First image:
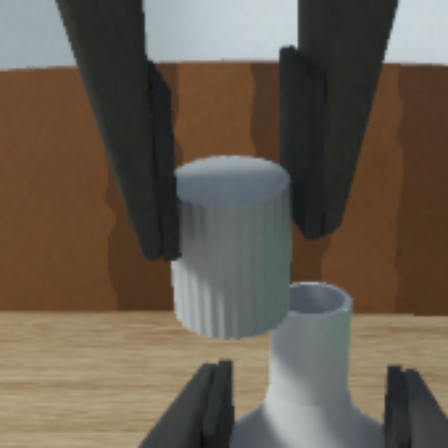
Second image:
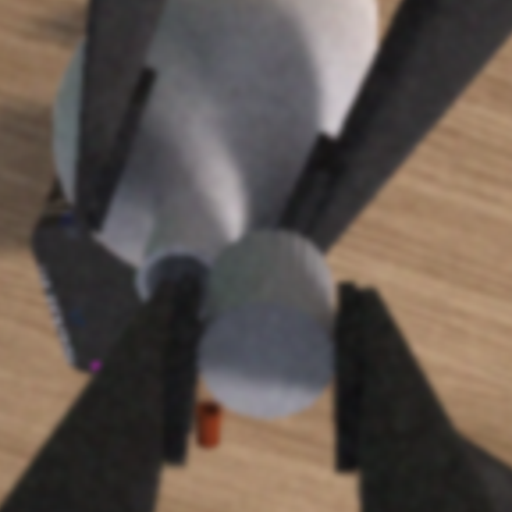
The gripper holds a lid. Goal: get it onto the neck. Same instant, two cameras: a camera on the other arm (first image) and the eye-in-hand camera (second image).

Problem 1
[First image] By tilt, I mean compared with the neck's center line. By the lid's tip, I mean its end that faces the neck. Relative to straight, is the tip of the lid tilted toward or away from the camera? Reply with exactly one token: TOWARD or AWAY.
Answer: AWAY
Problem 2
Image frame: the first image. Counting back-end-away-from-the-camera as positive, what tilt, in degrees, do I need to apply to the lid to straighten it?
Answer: 7 degrees
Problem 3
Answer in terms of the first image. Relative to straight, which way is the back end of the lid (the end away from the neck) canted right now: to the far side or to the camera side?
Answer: Camera side
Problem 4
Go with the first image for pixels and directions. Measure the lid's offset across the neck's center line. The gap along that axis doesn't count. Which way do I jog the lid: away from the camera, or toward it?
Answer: away
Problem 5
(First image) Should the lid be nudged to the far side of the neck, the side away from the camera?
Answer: Yes
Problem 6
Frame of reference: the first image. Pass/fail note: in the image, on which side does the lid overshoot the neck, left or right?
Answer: Left
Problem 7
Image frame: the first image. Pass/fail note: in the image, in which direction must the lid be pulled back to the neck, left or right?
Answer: Right
